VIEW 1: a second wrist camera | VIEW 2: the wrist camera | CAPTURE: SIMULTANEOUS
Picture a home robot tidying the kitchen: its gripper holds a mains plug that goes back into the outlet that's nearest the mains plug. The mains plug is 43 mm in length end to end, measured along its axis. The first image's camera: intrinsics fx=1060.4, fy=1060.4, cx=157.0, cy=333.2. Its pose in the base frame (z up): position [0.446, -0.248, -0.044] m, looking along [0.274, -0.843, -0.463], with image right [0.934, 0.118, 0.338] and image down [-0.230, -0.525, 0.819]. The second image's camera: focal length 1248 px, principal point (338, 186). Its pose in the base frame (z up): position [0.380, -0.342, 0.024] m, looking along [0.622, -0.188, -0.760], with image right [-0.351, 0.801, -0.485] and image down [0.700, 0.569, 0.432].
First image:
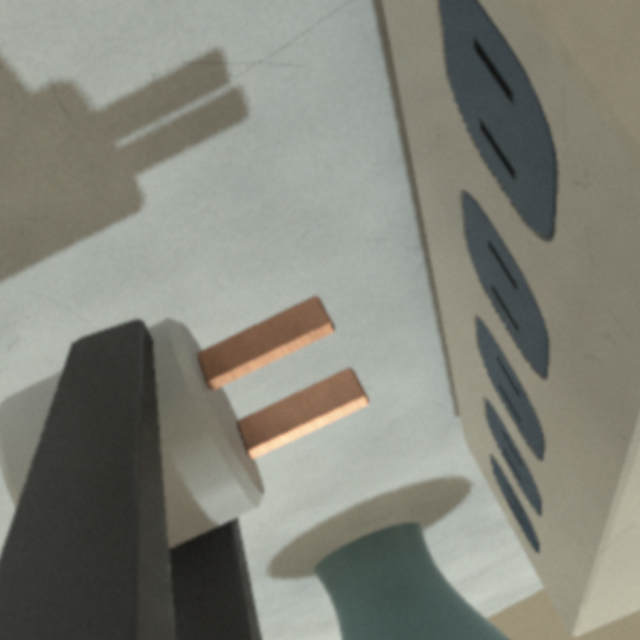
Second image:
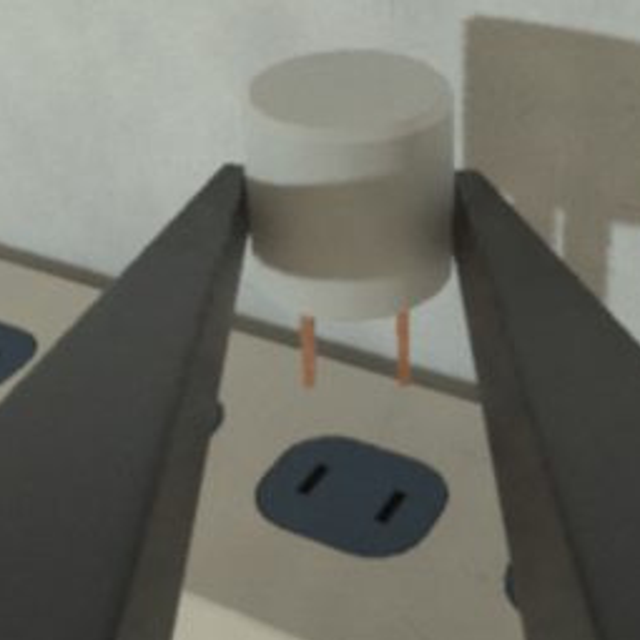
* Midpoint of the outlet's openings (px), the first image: (503, 287)
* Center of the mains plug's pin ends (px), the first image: (344, 349)
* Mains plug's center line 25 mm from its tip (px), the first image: (164, 435)
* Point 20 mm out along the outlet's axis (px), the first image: (353, 359)
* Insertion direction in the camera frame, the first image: [0.89, -0.44, -0.13]
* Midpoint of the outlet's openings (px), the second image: (351, 492)
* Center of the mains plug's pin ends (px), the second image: (357, 374)
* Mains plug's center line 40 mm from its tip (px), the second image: (346, 108)
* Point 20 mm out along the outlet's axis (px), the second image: (346, 380)
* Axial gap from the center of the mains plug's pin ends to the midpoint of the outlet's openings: 0.020 m
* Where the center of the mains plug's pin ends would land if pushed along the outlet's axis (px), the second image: (361, 489)
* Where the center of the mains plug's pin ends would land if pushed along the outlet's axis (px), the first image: (498, 275)
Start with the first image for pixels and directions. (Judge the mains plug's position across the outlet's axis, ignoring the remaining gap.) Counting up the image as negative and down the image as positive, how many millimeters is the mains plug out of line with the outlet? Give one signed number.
-2 mm
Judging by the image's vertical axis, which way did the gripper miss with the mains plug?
Up
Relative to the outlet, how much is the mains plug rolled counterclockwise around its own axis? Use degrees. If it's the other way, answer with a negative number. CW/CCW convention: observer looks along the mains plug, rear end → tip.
28
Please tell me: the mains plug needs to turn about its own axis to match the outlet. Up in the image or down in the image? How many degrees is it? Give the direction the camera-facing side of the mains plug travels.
Down, 28°
